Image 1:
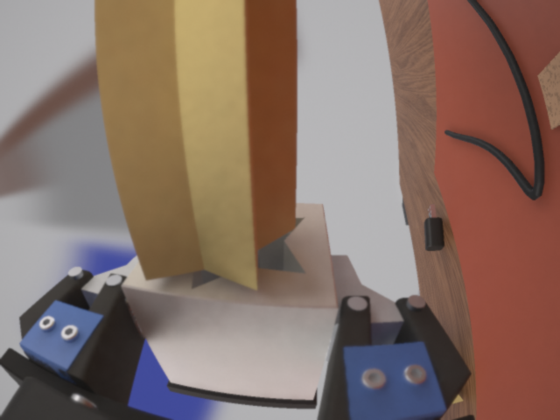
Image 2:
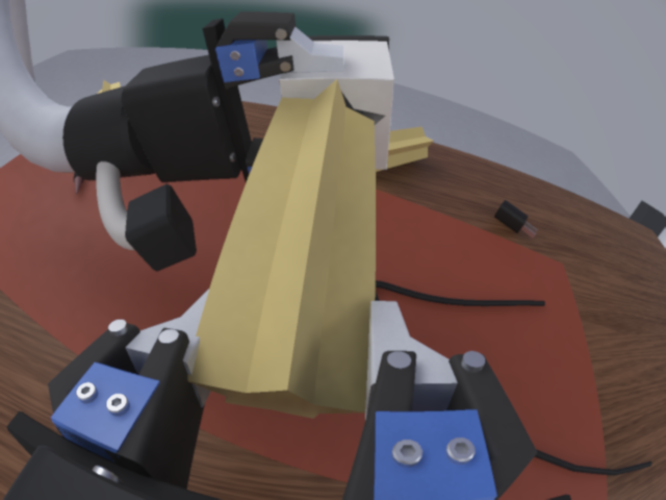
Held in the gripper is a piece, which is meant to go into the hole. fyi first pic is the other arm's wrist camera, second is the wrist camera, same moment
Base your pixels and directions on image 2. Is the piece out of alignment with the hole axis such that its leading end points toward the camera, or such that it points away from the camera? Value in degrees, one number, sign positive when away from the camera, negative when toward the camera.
1
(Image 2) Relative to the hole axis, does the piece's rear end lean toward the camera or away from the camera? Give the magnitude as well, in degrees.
Toward, 1°
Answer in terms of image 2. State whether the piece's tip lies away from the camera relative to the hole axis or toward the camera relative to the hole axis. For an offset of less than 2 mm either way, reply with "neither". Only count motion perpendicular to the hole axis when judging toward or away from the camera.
Toward
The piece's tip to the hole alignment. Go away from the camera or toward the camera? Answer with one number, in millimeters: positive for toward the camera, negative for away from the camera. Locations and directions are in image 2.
-4.1
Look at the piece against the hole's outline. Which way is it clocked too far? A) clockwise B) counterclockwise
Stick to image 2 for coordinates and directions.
A
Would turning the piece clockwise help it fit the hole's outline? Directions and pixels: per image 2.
No.
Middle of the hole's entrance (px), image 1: (239, 238)
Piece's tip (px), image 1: (216, 240)
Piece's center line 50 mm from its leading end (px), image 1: (197, 36)
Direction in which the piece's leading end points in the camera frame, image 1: [0.02, 0.89, 0.45]
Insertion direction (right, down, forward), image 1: [0.00, 0.89, 0.45]
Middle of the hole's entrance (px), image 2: (337, 127)
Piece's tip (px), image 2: (324, 120)
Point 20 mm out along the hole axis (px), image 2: (334, 153)
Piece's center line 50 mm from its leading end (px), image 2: (309, 199)
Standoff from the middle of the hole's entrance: 2.6 mm
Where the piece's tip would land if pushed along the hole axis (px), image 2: (325, 117)
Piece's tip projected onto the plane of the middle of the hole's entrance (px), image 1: (217, 248)
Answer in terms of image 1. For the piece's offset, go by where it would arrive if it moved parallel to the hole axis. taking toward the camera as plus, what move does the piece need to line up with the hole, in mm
-3.8 mm
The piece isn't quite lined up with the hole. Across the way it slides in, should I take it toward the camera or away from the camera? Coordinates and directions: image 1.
away
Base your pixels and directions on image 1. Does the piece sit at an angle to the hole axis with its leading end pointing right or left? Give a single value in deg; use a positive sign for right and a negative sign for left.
1
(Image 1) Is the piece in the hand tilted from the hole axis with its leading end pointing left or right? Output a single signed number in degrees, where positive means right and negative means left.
1
